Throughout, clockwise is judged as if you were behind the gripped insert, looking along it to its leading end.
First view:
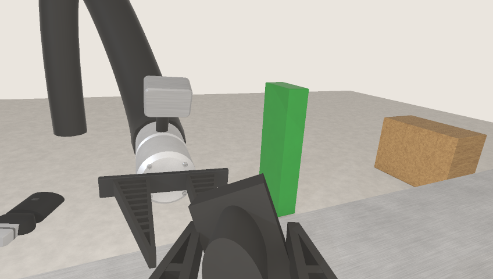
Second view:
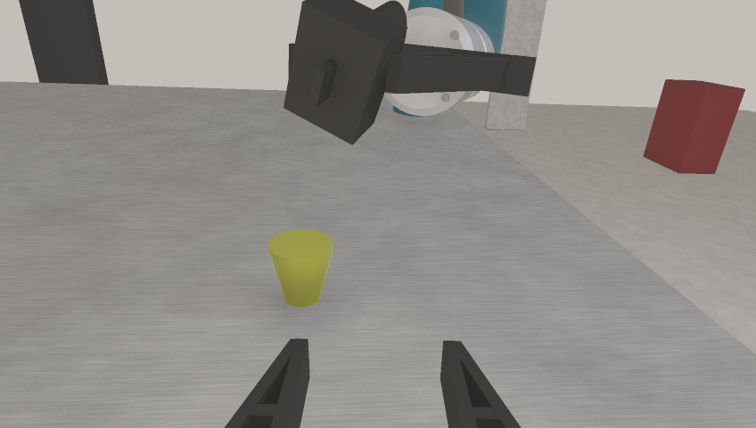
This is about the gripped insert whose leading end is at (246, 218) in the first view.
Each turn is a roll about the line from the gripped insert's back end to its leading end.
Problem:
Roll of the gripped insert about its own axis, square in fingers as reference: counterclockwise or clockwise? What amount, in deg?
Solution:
Counterclockwise, 19°
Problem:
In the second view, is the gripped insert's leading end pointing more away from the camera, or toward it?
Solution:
Toward
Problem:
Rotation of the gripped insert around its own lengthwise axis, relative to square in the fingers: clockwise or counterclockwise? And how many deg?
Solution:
Counterclockwise, 19°
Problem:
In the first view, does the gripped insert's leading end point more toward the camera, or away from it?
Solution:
Away
